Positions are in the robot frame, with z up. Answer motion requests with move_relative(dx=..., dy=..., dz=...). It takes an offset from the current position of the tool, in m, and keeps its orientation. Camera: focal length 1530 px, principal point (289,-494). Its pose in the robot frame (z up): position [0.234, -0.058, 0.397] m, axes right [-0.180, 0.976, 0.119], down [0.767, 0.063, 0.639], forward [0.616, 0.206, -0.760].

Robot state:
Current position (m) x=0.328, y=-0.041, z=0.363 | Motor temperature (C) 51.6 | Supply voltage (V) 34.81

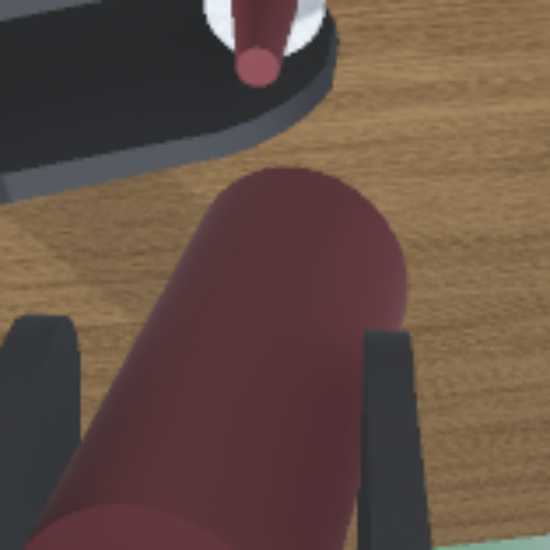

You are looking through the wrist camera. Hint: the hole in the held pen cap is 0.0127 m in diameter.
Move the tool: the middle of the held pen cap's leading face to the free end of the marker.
move_relative(dx=0.008, dy=0.001, dz=-0.019)
